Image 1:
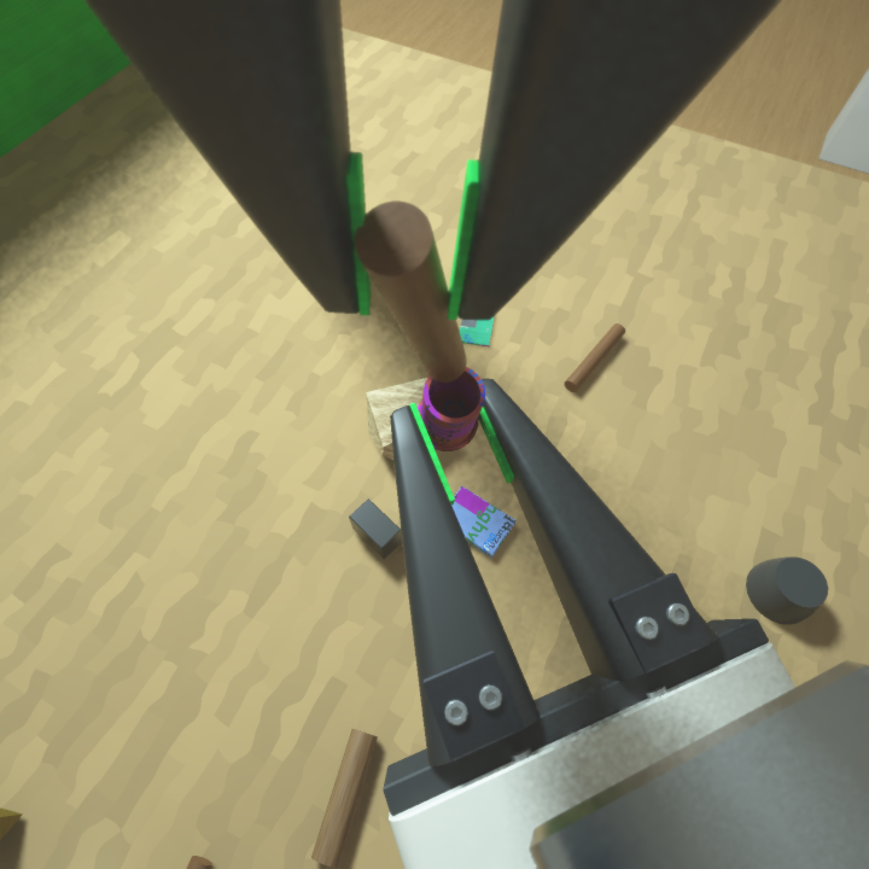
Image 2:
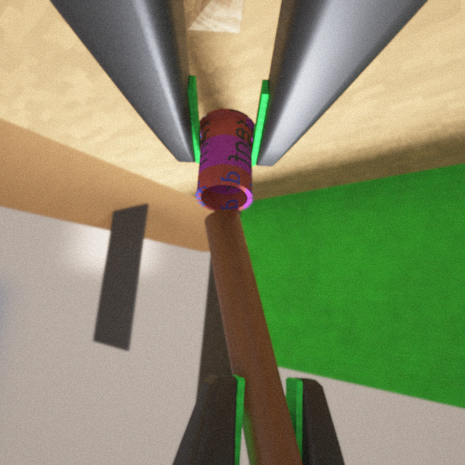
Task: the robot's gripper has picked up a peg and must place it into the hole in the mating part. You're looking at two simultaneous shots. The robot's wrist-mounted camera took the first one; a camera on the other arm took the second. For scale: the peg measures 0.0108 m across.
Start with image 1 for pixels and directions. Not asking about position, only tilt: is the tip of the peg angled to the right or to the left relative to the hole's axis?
right

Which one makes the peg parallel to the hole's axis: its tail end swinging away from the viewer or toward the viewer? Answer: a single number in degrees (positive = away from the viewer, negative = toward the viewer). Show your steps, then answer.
Tip at (445, 361)
50 mm back along its center line: (413, 286)
If it were straight, that would be at (469, 248)
The difference has a component of 45.5 px toward the viewer
At about 5.34 px/mm, that's 45.5 / 5.34 = 8.5 mm
Its tail end leans asin(8.5 / 50) = 10° that way, so its tip points away from the viewer
So: 10

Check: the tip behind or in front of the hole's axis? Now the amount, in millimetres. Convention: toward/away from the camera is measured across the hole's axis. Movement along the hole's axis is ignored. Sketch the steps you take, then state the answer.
Image 1: tip at (445, 361), hole at (454, 393)
Image 2: tip at (222, 219), hole at (224, 198)
Let g be the gap along the axis, d the offset away from image 1's camera, and s the offset to the right in image 1
s ≈ -4.2 mm
In image 1 it looks 7.0 mm out along the axis: 0.34 g + 0.94 d + 0.04 s = 7.0
In image 2 it looks 6.3 mm out along the axis: 0.84 g + 0.44 d - 0.31 s = 6.3
Solving: g = 2.4 mm, d = 6.8 mm
So: behind, 6.8 mm
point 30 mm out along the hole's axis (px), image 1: (468, 345)
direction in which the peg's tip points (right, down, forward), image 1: [0.12, 0.12, 0.98]
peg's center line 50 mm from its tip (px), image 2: (262, 405)
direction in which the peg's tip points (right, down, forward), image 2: [-0.20, -0.86, 0.47]
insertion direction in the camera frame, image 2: [0.02, -0.90, 0.44]
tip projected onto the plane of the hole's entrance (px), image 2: (222, 212)
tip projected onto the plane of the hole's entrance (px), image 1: (444, 365)

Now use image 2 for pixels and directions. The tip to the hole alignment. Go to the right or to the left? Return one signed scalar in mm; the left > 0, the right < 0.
-0.4
